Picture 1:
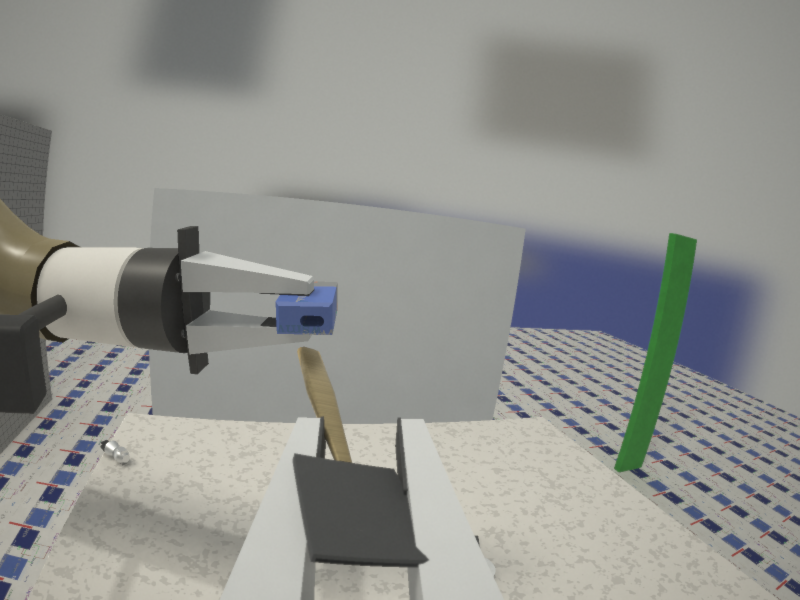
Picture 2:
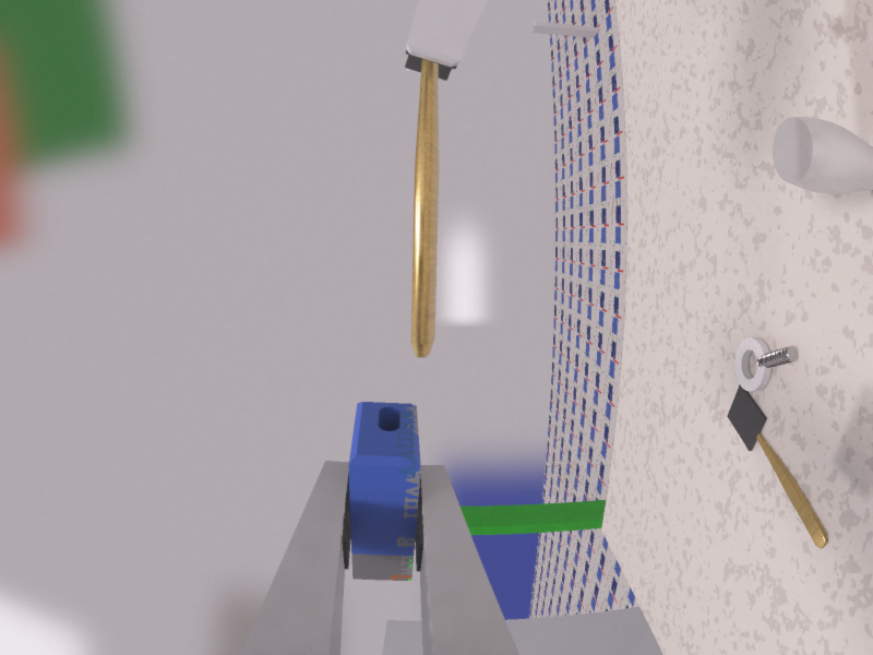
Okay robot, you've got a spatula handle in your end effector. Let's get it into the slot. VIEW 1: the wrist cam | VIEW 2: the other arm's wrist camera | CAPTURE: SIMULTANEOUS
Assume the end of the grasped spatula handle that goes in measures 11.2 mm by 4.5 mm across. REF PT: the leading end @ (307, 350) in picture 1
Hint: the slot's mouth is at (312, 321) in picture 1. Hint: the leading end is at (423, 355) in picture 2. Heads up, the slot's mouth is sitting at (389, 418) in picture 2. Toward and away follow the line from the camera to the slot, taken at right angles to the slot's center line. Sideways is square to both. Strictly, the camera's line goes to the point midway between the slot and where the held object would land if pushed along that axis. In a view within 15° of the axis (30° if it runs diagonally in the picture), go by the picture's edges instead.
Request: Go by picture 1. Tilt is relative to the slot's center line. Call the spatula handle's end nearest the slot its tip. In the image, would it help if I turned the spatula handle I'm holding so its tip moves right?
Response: Yes
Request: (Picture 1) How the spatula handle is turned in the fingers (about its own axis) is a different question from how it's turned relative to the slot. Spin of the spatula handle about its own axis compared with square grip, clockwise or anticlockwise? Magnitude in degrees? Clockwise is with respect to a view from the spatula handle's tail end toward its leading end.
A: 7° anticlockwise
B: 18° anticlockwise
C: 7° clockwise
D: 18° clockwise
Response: D
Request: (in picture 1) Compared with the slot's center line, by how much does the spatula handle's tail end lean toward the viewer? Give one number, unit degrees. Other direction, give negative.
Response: +6
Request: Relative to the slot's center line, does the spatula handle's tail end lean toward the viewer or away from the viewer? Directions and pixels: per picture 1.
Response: toward
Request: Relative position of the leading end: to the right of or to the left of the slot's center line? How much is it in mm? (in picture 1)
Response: 2.5 mm right
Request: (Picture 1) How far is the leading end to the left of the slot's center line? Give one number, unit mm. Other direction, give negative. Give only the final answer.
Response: -2.5
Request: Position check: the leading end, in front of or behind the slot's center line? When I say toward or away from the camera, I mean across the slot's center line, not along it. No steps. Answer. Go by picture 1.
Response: behind
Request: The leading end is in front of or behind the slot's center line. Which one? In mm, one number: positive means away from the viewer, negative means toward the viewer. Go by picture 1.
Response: +7.6
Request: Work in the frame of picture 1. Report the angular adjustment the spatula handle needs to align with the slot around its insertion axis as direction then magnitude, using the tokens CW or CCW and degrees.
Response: CCW 18
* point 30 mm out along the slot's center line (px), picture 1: (304, 342)
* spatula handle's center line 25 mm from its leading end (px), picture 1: (313, 370)
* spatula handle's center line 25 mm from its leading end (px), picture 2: (425, 258)
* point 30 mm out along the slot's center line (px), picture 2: (393, 316)
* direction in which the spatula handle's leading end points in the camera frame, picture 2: [-0.02, 0.99, 0.15]
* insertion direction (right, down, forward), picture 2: [-0.08, 0.93, 0.36]
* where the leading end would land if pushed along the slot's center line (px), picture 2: (418, 419)
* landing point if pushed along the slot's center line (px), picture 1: (312, 335)
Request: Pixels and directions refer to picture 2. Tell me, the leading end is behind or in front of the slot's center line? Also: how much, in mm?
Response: 0.3 mm behind
